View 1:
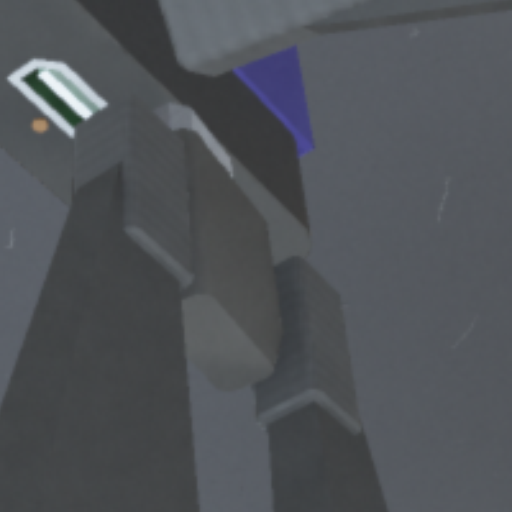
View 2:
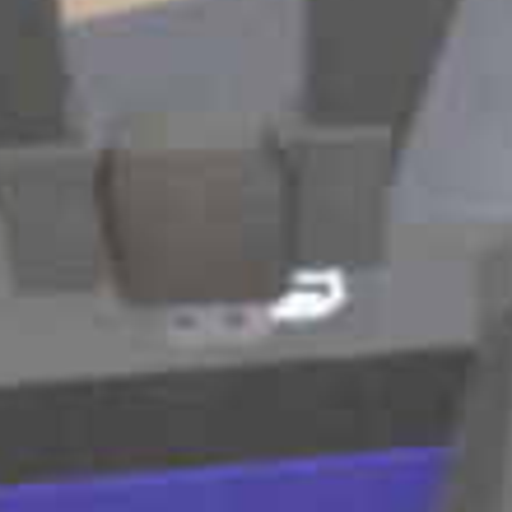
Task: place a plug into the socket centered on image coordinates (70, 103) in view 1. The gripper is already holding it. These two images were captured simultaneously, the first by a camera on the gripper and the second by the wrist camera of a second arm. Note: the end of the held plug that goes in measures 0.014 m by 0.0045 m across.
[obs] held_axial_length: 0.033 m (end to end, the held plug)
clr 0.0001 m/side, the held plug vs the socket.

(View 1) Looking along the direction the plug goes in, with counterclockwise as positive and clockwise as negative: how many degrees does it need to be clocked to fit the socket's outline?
7°
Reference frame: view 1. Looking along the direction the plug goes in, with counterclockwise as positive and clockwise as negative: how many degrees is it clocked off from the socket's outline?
-7°
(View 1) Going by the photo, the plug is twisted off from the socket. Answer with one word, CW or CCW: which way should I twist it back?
CCW
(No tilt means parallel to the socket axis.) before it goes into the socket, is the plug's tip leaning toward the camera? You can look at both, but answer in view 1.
yes
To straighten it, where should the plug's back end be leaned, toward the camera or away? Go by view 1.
It should be leaned toward the camera.
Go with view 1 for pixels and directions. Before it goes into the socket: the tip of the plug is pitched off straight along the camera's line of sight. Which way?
Toward the lens
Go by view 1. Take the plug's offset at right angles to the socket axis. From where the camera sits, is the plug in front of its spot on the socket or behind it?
in front
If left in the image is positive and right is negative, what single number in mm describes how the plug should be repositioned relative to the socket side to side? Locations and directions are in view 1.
+15.3 mm
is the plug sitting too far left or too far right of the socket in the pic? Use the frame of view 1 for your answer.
too far right
